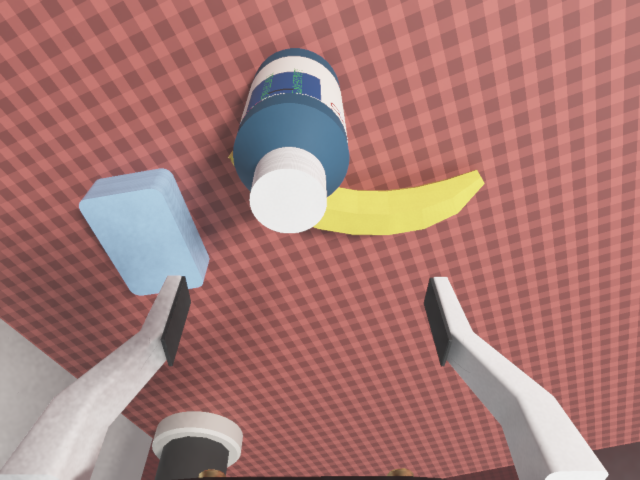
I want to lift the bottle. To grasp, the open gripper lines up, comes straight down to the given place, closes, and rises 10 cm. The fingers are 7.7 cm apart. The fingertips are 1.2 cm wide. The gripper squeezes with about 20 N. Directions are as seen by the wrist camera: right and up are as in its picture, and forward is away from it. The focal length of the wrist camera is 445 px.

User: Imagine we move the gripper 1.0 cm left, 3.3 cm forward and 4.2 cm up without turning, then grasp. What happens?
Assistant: It's held firmly, and lifts cleanly.

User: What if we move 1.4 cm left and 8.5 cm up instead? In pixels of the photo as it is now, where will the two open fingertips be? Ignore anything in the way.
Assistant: (145, 26) and (383, 30)

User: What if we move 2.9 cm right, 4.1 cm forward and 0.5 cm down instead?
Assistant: (288, 290) and (473, 291)

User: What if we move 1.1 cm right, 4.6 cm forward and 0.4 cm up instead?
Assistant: (247, 268) and (426, 269)

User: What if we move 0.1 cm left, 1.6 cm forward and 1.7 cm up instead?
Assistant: (198, 237) and (412, 239)

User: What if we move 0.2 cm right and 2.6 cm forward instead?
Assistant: (213, 281) and (414, 282)

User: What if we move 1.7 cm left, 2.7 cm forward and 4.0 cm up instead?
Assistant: (165, 176) and (365, 178)

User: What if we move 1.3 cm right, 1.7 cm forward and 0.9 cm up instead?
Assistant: (239, 257) and (450, 258)
